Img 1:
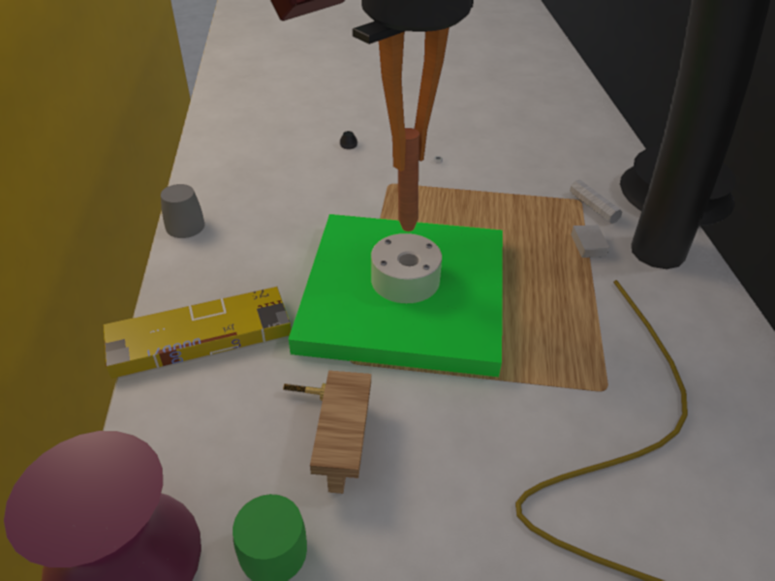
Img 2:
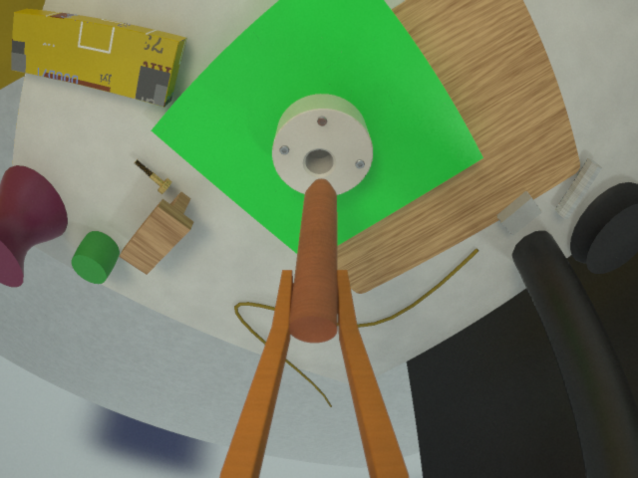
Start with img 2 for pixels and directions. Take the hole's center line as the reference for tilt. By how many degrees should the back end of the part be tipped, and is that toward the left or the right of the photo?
3°, toward the right.
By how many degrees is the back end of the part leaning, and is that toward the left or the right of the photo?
3°, toward the left.
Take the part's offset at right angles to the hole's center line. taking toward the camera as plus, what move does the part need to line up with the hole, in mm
-3.4 mm
